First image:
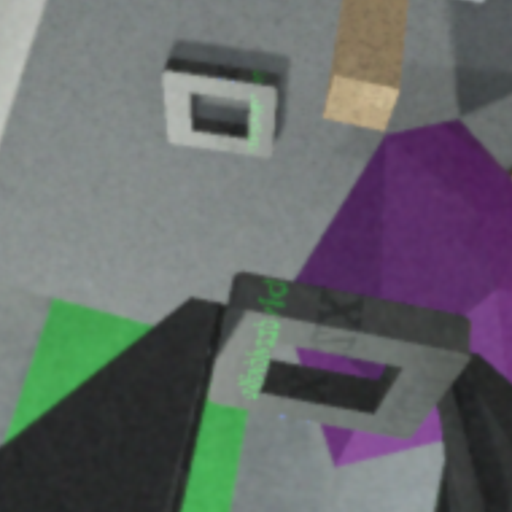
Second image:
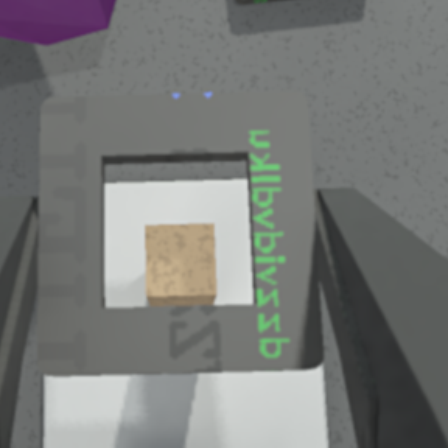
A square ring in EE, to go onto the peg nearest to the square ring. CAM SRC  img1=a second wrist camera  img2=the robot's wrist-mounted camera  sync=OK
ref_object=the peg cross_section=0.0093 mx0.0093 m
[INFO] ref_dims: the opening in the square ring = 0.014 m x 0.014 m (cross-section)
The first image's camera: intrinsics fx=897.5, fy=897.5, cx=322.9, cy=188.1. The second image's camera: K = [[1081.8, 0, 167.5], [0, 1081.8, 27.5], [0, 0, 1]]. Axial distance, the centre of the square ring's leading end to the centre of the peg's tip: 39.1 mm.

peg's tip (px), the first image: [360, 104]
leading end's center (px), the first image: [332, 344]
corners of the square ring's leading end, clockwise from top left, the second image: [46, 108], [301, 102], [319, 370], [42, 377]
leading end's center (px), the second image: [177, 234]
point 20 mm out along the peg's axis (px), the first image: [345, 218]
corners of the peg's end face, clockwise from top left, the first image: [334, 75], [399, 89], [384, 130], [322, 117]
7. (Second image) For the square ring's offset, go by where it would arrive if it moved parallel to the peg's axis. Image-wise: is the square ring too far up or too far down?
Too far down
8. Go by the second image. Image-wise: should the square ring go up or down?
Up
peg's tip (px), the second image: [180, 259]
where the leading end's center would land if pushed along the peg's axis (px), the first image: [364, 95]
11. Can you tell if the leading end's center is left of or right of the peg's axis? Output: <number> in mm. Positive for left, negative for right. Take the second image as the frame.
0.2
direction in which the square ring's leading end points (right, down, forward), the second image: [0.01, 0.32, 0.95]
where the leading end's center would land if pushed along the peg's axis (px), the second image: [179, 275]
